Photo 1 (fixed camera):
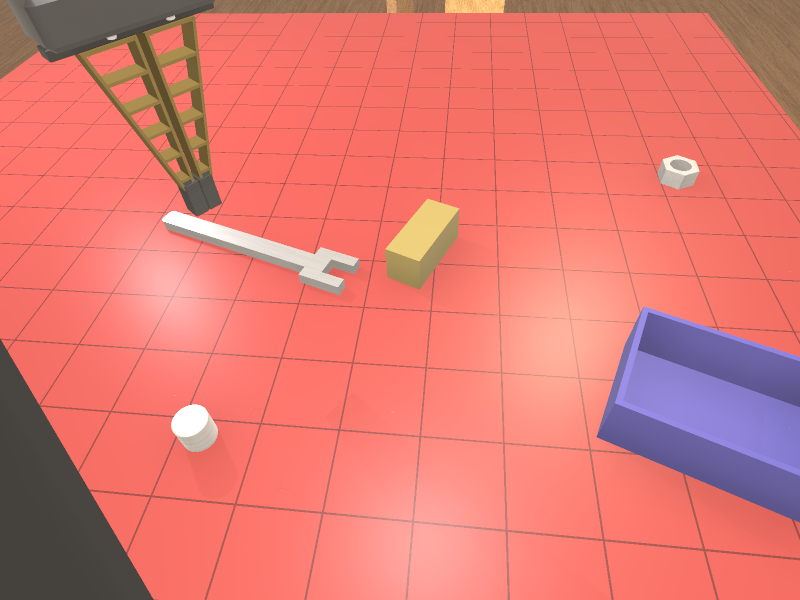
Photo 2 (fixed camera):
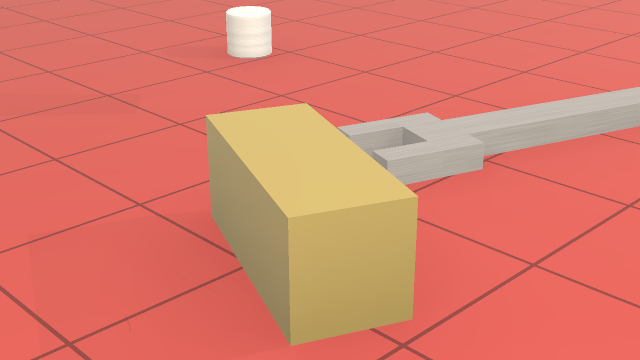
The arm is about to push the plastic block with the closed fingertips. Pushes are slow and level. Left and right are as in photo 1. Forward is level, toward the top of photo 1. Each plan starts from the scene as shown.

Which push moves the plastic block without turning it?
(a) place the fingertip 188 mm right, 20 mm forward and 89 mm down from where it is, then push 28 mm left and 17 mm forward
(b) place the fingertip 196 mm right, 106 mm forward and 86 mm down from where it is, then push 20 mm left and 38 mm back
(b)

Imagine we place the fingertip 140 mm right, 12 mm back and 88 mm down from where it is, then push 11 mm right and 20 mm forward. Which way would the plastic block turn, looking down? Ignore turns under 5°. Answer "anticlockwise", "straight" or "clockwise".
straight

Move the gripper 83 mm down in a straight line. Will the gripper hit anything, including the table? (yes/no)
no
